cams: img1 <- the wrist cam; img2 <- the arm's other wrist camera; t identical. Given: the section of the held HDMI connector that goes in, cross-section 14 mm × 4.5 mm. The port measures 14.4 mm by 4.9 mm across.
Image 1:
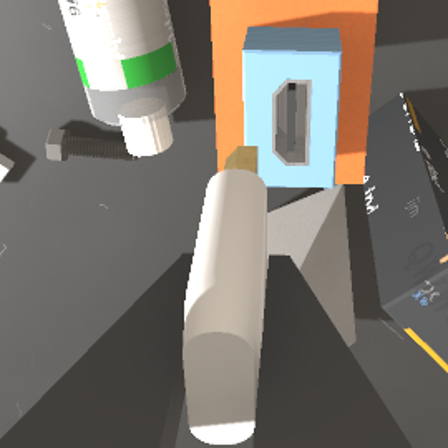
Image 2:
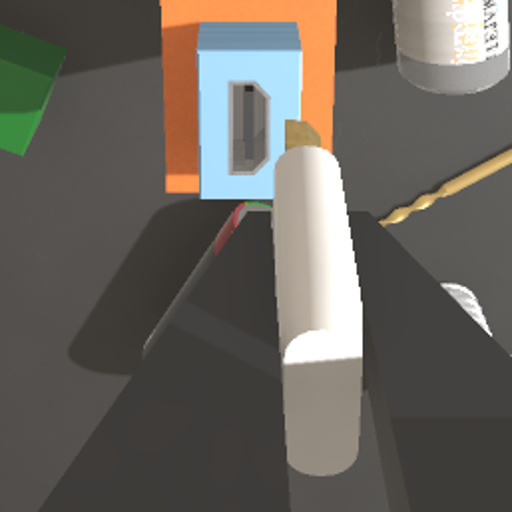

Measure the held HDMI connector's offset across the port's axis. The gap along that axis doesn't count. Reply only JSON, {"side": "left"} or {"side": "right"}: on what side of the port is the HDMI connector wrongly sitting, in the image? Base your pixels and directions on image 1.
{"side": "left"}

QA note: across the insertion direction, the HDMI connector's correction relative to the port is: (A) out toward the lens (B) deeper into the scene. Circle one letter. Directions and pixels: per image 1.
A

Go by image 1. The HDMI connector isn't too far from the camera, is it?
Yes, it is.

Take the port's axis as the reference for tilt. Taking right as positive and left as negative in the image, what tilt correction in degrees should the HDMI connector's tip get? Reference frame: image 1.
2°
